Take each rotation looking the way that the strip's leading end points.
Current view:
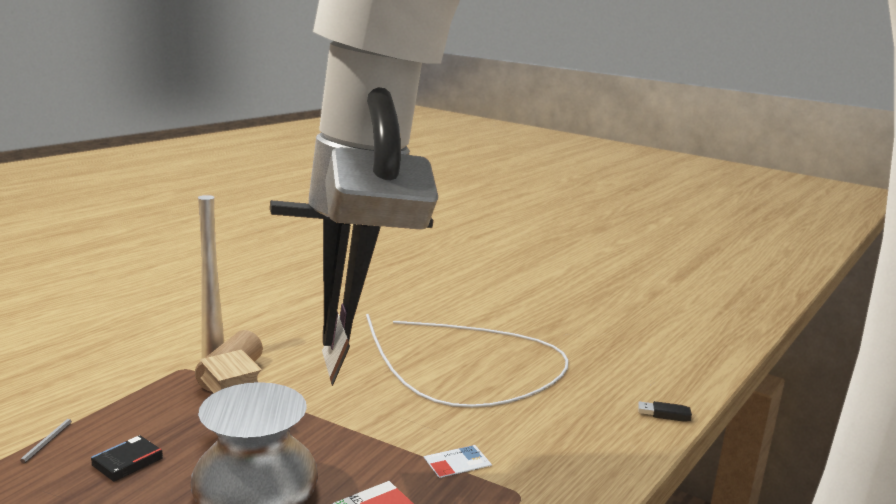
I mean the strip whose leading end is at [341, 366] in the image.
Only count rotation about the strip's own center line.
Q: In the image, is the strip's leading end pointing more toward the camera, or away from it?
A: toward
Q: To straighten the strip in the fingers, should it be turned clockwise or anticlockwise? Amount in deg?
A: 14° clockwise
